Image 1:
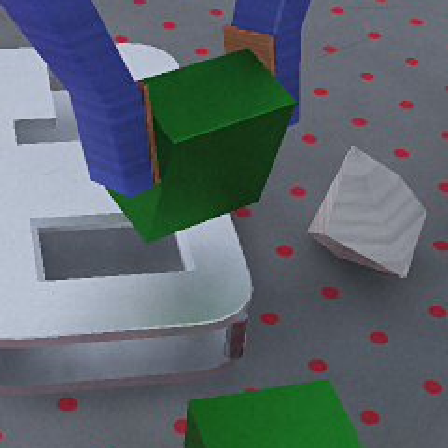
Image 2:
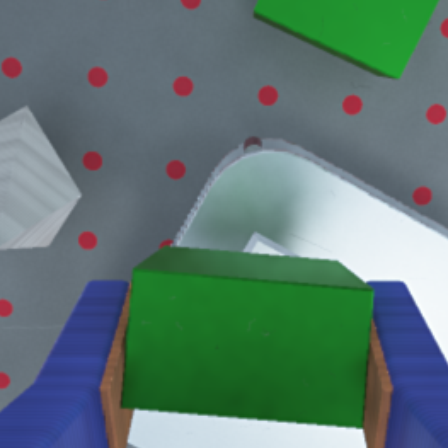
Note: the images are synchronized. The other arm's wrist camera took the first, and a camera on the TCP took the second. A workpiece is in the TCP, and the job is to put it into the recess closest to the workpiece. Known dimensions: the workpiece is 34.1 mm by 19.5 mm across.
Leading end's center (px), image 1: (182, 195)
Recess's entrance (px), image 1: (110, 243)
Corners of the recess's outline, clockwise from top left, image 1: (37, 222), (172, 213), (186, 265), (45, 276)
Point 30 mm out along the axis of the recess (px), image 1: (112, 146)
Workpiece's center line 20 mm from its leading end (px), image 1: (199, 136)
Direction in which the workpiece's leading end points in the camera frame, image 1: [-0.18, 0.54, 0.82]
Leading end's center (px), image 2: (247, 302)
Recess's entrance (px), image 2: (303, 320)
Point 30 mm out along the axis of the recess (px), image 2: (320, 394)
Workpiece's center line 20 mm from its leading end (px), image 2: (247, 326)
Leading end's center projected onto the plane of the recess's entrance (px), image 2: (246, 270)
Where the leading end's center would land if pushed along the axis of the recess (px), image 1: (178, 248)

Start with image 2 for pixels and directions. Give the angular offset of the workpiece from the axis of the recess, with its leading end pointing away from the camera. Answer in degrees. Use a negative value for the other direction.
13

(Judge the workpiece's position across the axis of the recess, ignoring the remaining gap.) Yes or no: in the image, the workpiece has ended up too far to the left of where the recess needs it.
Yes

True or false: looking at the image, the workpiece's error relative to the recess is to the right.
False

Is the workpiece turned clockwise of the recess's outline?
No.

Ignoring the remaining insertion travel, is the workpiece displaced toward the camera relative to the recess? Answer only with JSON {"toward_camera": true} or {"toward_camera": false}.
{"toward_camera": true}

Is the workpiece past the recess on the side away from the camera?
No

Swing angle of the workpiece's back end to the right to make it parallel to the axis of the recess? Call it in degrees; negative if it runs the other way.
-2

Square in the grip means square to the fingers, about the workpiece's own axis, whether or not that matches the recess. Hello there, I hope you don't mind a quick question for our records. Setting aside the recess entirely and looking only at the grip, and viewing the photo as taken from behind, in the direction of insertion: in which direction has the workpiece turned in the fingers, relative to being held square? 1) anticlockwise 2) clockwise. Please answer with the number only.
2

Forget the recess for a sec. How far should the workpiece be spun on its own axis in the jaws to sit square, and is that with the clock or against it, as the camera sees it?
5 degrees against the clock
